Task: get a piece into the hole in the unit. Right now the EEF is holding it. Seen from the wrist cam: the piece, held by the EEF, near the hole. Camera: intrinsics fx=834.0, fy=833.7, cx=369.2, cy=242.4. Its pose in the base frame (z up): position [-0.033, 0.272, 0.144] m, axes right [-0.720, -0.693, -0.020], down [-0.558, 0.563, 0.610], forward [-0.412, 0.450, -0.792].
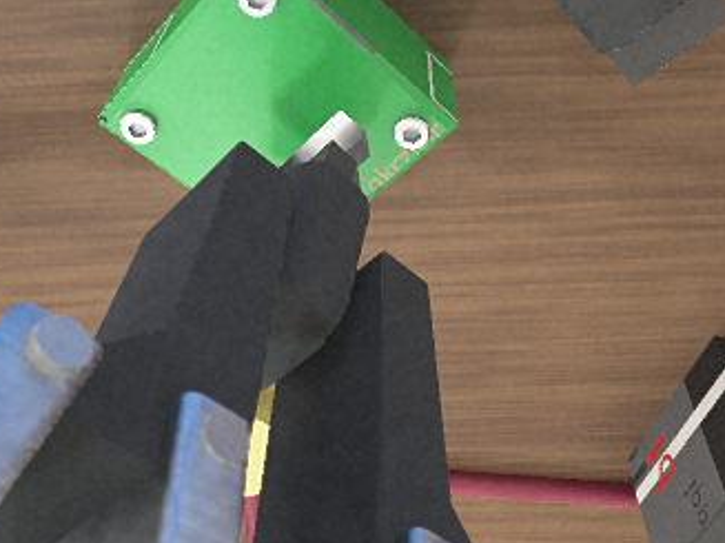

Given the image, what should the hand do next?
Tilt the piece's back end 7° right and 6° to the far side, pivoting on its tip. Move the piece 1 mm right and 1 mm to the near side. Then push it straight in.
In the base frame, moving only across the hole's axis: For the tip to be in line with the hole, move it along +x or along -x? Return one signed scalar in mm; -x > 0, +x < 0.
0
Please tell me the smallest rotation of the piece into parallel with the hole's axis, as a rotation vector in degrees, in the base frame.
[-1, -9, 0]
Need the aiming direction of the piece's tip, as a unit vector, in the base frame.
[-0.15, 0.01, -0.99]
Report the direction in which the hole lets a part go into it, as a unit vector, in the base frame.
[0.00, 0.00, -1.00]
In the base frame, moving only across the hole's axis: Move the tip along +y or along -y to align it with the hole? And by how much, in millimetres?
-y, 1 mm
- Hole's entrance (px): (322, 164)
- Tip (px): (313, 193)
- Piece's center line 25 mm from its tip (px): (280, 277)
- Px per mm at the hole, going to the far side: 5.0
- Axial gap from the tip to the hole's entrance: 8 mm
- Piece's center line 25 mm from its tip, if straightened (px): (300, 294)
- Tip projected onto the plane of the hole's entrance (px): (316, 168)
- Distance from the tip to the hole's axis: 1 mm
